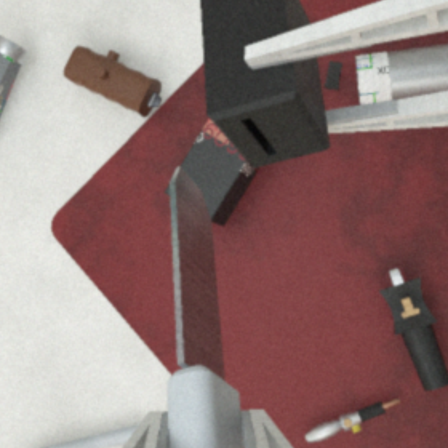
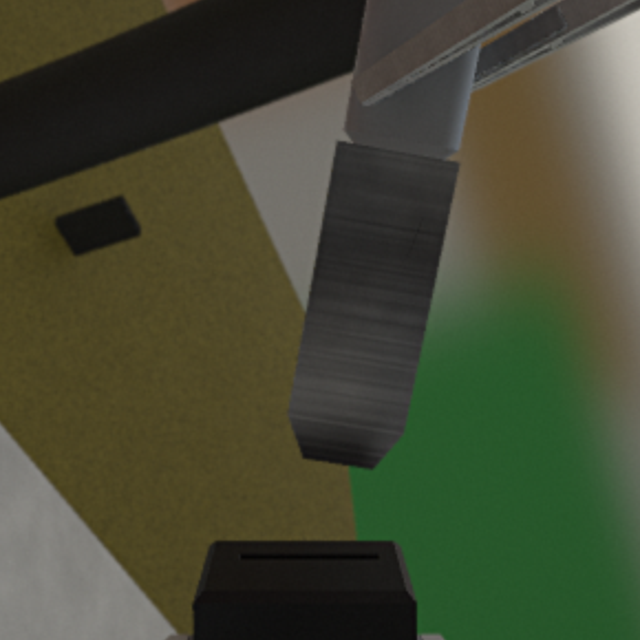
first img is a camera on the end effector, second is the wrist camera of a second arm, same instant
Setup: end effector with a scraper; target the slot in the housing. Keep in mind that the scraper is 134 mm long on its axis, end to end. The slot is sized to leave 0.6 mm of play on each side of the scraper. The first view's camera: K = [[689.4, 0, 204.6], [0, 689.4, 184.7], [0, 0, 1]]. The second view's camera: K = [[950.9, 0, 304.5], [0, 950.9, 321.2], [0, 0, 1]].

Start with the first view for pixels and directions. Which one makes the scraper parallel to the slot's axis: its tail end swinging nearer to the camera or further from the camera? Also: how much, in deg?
11° further

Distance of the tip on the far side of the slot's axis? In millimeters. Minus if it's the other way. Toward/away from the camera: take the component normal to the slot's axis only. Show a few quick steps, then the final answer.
The first view: tip at (189, 179), slot at (260, 138)
The second view: tip at (337, 463), slot at (308, 556)
Let g be the gap along the axis, d the offset away from the first view's camera, and s the offset to the right in the first view
s ≈ -20.5 mm
In the first view it looks 9.4 mm out along the axis: 0.87 g + 0.5 d + 0.03 s = 9.4
In the second view it looks 5.4 mm across the axis (right is positive): -0.94 d - 0.35 s = 5.4
Solving: g = 10.4 mm, d = 1.9 mm
So: 1.9

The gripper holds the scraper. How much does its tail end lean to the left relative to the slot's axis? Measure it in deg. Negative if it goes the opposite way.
-2

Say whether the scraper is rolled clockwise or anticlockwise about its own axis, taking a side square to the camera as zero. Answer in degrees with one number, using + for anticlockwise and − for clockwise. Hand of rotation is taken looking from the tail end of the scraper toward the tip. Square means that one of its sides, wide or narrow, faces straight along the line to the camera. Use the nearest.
25

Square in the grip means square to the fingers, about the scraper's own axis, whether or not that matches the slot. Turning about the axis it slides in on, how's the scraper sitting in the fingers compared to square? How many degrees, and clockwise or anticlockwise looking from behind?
26 degrees anticlockwise

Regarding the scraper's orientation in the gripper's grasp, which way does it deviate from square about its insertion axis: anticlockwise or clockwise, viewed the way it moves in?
Anticlockwise

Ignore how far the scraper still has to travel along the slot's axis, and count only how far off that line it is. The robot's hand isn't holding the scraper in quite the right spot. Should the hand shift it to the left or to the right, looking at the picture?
It should shift it to the right.

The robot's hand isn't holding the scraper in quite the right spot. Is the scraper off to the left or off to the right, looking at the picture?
It's off to the left.

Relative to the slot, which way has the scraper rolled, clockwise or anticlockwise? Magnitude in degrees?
2° anticlockwise
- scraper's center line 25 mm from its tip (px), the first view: (194, 255)
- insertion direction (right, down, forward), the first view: [-0.05, -0.89, 0.45]
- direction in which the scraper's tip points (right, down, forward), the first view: [-0.07, -0.79, 0.61]
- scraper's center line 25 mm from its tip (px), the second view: (362, 334)
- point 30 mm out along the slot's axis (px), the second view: (308, 378)
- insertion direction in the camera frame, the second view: [0.00, 0.99, 0.11]
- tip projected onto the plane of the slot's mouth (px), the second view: (337, 518)
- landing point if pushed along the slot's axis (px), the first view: (188, 146)

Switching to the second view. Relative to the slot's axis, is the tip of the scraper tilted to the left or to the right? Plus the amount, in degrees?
10° left
